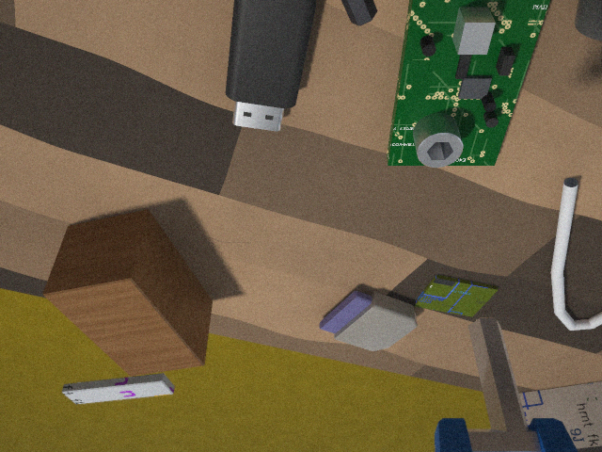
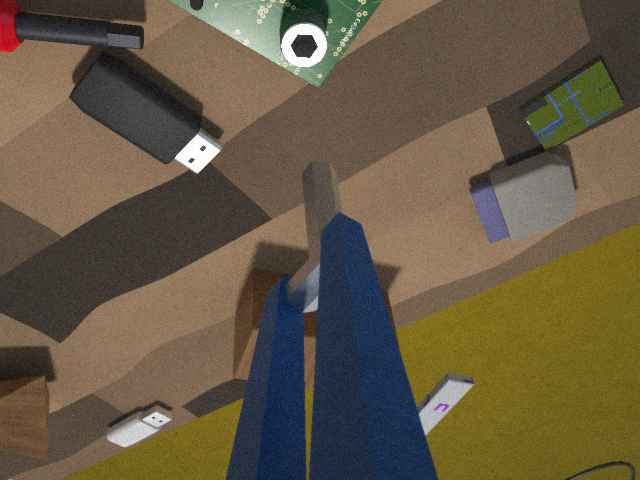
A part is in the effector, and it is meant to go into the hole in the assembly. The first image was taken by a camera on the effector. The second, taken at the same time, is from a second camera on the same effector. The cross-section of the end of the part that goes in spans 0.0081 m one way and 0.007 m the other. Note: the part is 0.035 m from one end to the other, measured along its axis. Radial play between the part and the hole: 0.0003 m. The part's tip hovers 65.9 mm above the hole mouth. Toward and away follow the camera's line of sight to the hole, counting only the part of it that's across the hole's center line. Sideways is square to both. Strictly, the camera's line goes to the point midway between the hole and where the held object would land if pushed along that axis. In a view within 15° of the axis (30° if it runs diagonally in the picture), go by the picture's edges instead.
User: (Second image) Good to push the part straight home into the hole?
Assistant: Yes. It's lined up and straight, so push it straight in.
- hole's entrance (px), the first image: (440, 151)
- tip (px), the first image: (483, 324)
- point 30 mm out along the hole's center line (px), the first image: (457, 218)
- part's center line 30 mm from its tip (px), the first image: (514, 445)
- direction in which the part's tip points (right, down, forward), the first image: [0.00, -0.74, 0.67]
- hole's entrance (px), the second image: (304, 46)
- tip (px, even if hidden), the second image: (319, 172)
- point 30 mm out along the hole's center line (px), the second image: (310, 94)
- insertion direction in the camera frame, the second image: [-0.07, -0.68, 0.73]
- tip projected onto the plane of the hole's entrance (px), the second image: (303, 45)
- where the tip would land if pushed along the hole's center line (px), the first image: (440, 150)
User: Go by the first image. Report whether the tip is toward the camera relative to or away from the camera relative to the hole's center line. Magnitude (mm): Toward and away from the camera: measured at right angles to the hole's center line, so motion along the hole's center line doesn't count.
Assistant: toward, 0.2 mm
